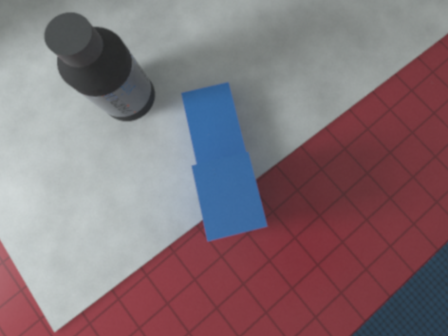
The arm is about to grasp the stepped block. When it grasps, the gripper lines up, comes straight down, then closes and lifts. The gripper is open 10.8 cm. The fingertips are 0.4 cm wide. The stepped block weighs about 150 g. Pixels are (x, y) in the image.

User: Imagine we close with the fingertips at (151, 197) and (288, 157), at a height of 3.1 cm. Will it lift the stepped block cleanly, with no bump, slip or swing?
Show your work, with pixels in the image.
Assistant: Way in: clear.
The fingers overlap it by 2.2 cm from their tips.
Width at the pads: 4.1 cm
Once gripped, the pads press on it head-on.
Weight: about 150 g
Center of mass: (225, 175), 0.2 cm horizontally from the middle of where it's gripped
The pads can hold that.
Answer: Yes
